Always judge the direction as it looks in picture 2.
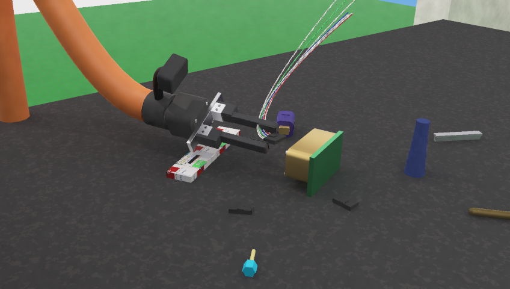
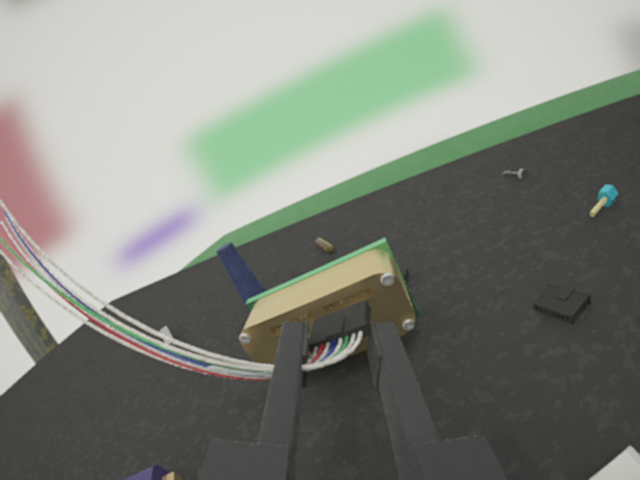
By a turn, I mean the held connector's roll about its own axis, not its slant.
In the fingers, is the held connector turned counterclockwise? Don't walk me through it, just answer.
yes
